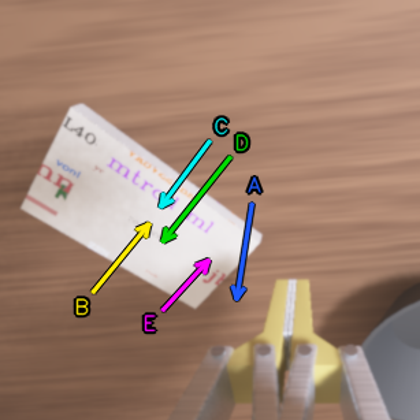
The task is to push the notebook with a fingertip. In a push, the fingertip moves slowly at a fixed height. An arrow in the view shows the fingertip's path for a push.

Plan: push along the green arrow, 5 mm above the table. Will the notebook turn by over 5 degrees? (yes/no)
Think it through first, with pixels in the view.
The push goes from (229, 157) to (163, 240).
In the view, it goes mostly down.
The center of mass is at (147, 222).
The push's line passes right of the center of mass.
Pushing down, right of the center of mass, turns it clockwise.
Answer: yes
